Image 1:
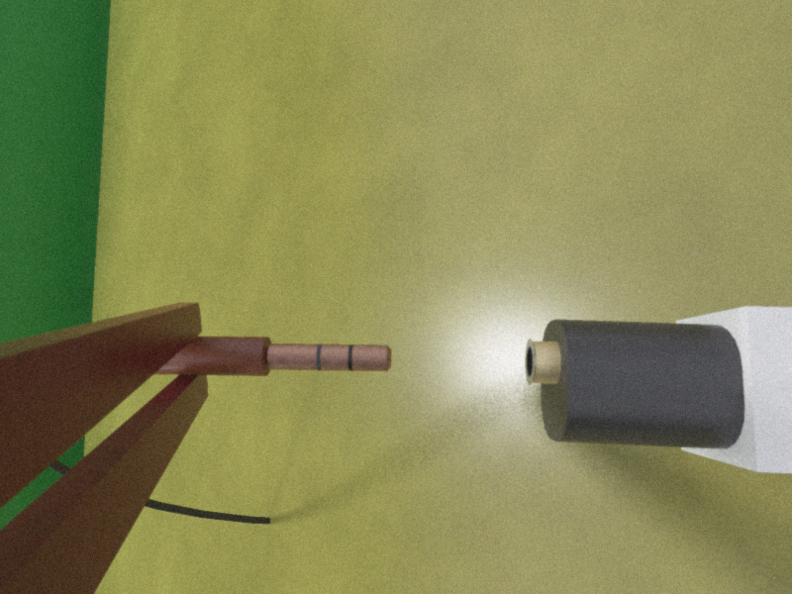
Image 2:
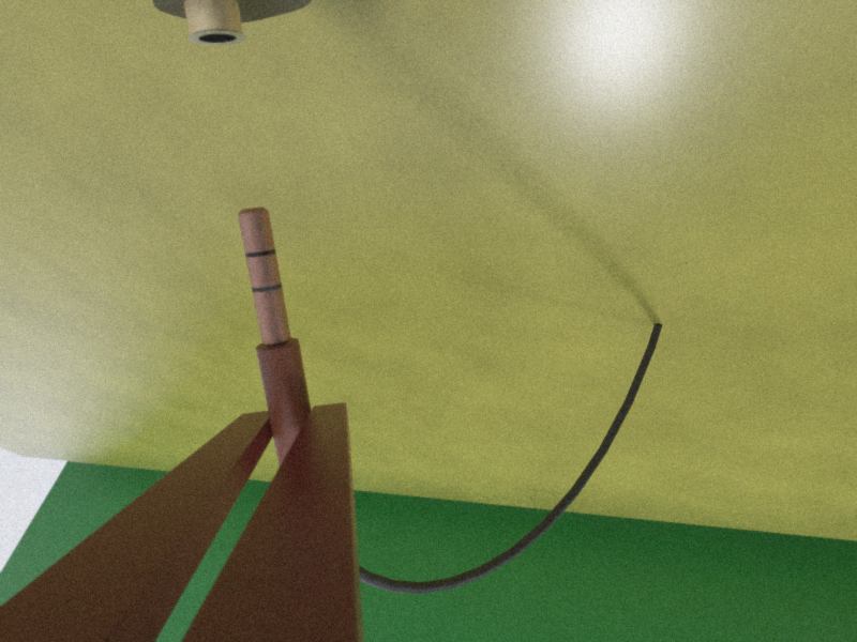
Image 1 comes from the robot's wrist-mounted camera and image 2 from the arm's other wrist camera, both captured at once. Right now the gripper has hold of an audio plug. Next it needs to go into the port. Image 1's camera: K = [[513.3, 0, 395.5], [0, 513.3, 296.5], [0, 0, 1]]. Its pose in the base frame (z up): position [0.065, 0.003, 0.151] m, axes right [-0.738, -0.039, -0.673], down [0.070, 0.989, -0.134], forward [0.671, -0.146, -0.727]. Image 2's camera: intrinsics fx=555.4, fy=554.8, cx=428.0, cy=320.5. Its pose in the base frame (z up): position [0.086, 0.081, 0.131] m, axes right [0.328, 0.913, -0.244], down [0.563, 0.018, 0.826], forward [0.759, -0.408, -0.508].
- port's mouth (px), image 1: (529, 361)
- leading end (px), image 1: (391, 358)
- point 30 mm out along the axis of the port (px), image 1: (402, 356)
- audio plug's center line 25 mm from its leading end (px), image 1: (287, 356)
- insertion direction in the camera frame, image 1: [1.00, 0.03, -0.05]
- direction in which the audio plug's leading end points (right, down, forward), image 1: [1.00, 0.01, -0.03]
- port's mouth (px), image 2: (217, 38)
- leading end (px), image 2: (252, 208)
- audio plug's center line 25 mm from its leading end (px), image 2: (273, 322)
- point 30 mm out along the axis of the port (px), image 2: (245, 195)
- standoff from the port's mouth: 33 mm
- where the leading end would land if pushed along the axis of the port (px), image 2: (222, 38)
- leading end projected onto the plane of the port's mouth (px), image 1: (528, 363)

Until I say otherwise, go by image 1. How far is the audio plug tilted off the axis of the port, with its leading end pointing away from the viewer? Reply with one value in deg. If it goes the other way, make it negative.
1

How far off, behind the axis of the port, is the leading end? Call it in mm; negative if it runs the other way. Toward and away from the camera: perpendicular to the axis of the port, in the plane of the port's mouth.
1

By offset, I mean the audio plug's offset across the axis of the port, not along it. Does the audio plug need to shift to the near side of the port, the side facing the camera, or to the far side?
near

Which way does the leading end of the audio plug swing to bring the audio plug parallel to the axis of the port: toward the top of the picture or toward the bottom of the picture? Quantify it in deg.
1° down
